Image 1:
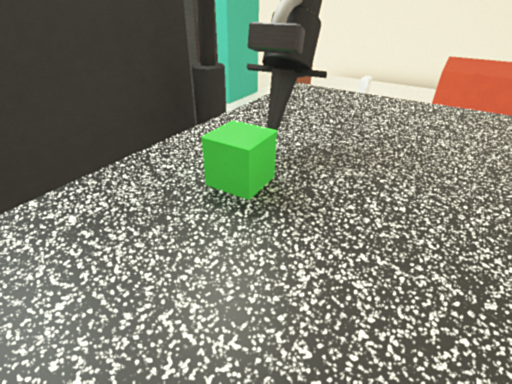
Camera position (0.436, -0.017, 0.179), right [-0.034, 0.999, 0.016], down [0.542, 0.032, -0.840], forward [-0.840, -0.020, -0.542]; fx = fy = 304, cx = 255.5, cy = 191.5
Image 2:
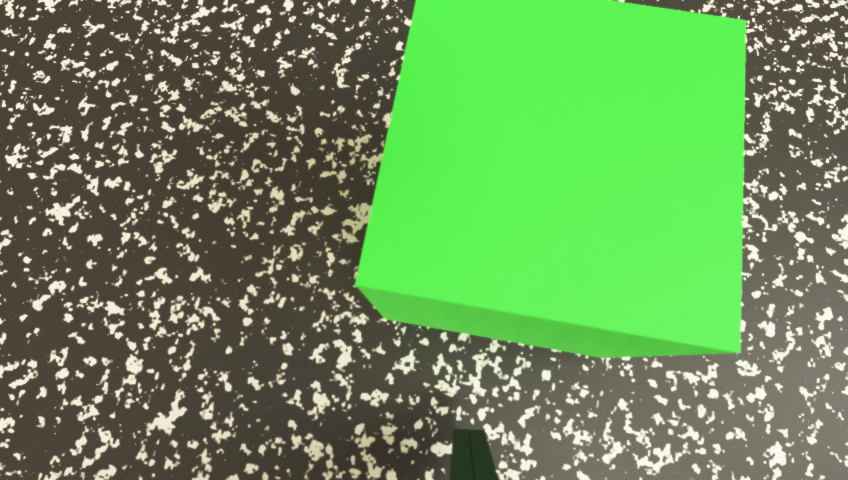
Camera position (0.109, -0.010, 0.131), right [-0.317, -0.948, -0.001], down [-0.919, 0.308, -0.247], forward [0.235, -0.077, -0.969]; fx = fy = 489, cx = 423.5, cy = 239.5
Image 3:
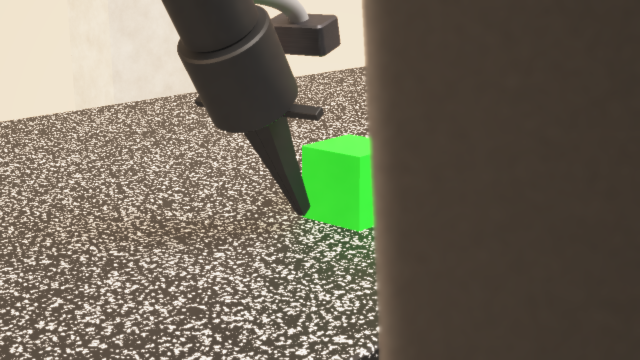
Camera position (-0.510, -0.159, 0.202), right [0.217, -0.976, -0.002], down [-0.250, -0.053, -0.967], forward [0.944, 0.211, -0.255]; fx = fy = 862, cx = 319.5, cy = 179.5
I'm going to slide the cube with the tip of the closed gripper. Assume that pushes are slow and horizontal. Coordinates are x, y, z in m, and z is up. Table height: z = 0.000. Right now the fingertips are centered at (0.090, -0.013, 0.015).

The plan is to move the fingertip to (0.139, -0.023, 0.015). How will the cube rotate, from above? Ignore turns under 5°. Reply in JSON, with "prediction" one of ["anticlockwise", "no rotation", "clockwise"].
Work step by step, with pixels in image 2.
The push goes from (466, 443) to (437, 229).
In image 2, it goes mostly up.
The center of mass is at (528, 200). Projected to the push's height, it's at (516, 218).
The push's line passes left of the center of mass.
Pushing up, left of the center of mass, turns it clockwise.
Answer: {"prediction": "clockwise"}

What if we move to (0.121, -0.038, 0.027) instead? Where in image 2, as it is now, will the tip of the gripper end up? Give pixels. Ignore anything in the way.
(531, 264)

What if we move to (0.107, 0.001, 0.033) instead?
(373, 395)

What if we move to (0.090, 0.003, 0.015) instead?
(398, 468)
